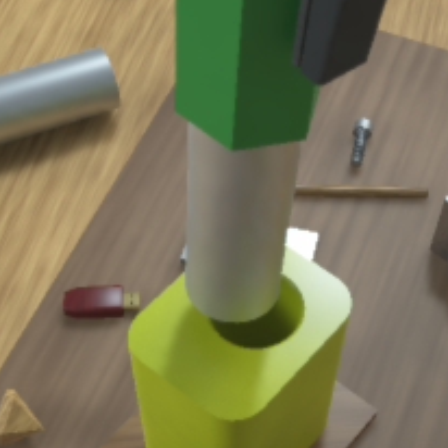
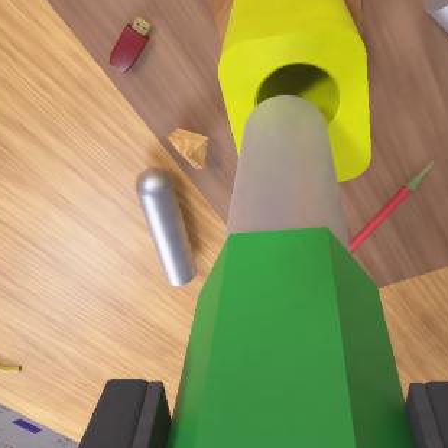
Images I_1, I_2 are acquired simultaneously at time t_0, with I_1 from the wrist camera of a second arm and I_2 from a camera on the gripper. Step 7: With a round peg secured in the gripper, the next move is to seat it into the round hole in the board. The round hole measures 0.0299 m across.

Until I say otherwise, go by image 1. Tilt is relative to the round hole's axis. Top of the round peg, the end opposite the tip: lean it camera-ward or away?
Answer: Camera-ward
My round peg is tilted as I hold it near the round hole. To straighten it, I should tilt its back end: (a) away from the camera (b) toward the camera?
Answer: b
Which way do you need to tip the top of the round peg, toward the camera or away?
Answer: toward
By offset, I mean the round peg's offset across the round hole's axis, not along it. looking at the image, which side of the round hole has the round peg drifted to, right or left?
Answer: left
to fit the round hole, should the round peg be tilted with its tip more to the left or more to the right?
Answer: right
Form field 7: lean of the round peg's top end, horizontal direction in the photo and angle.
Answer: Right, 2.7°
